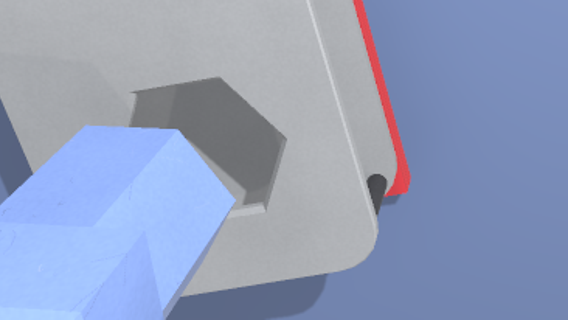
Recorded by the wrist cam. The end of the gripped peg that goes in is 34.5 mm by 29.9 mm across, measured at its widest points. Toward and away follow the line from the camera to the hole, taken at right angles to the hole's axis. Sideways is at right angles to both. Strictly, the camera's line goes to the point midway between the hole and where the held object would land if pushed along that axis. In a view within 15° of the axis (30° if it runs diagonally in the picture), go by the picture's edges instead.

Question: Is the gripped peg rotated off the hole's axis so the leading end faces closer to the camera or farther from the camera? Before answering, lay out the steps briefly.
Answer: Leading end at (145, 195)
20 mm back along its center line: (75, 280)
If it were straight, that would be at (83, 276)
The difference has a component of 8.7 px farther from the camera
At about 5.05 px/mm, that's 8.7 / 5.05 = 1.7 mm
Its back end leans asin(1.7 / 20) = 5° that way, so its leading end points closer to the camera
Answer: Closer
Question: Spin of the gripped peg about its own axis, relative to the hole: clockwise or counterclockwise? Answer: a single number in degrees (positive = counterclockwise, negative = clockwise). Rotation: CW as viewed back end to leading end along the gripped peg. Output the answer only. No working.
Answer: -11
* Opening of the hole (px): (199, 153)
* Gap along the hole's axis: 15.2 mm
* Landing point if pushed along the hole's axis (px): (182, 147)
